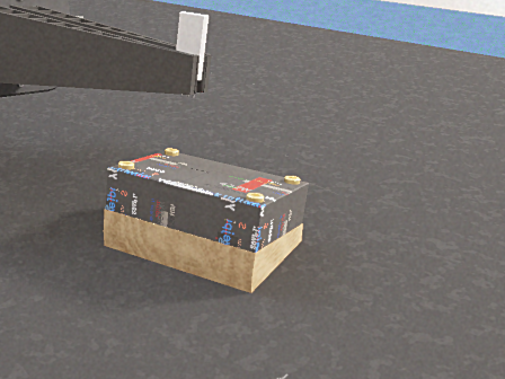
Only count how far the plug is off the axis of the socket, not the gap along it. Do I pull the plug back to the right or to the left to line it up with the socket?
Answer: right
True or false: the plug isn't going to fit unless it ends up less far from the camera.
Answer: True
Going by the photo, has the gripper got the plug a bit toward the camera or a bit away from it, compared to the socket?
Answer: A bit away from the camera, 3.5 mm.
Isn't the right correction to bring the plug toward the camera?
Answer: Yes
